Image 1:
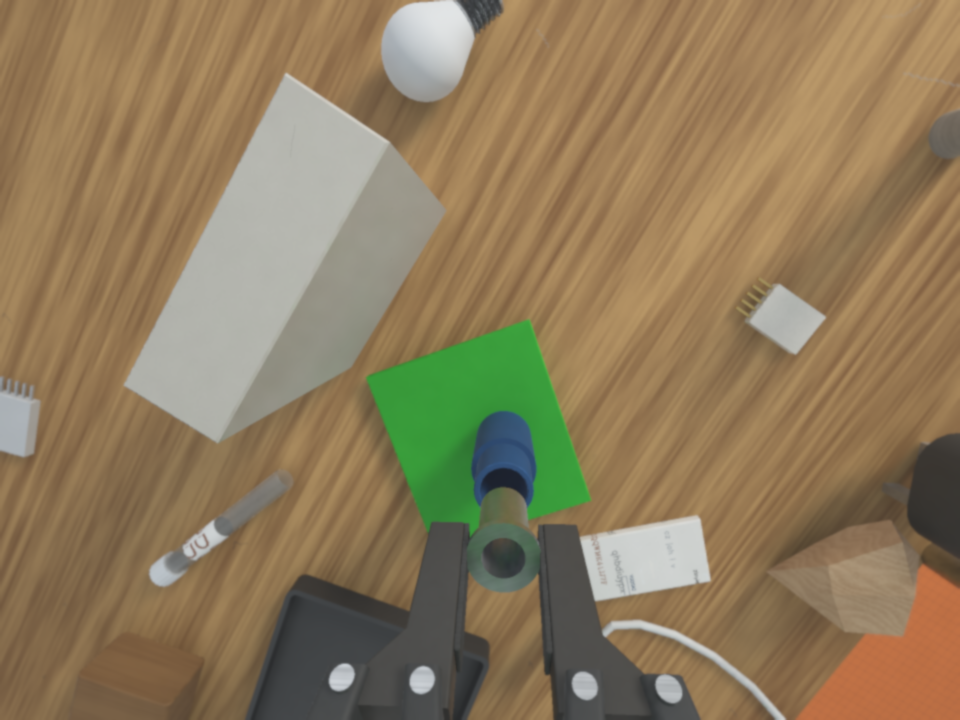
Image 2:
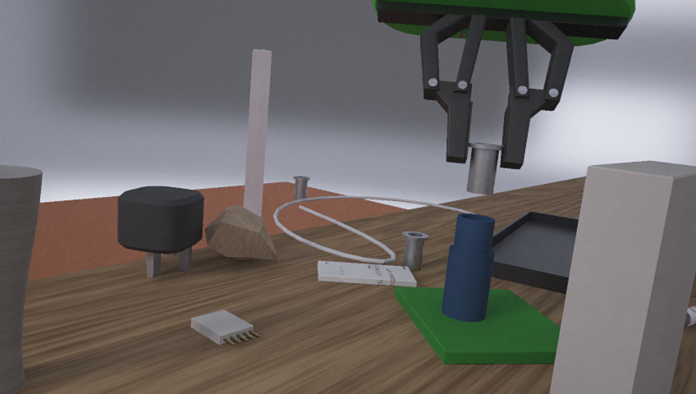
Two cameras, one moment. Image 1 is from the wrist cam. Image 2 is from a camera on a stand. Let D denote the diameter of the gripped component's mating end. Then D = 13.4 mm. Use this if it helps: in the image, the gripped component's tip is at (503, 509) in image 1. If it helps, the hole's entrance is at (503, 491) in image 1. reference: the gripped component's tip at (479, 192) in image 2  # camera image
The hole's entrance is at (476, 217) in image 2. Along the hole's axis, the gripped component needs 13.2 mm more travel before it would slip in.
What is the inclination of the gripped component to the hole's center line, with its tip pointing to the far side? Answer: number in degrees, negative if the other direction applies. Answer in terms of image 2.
0
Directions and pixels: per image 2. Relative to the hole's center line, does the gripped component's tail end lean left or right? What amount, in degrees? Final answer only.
0 degrees
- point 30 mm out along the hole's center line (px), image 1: (503, 542)
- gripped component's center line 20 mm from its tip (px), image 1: (503, 547)
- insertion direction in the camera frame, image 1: [0.04, -0.16, 0.99]
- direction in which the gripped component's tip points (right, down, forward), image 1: [0.04, -0.16, 0.99]
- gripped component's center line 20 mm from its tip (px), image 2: (484, 153)
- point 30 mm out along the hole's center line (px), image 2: (484, 159)
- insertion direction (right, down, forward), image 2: [-0.09, 0.98, 0.17]
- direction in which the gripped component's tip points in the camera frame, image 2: [-0.09, 0.98, 0.17]
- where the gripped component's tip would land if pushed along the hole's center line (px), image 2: (476, 217)
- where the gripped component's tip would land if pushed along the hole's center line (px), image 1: (503, 489)
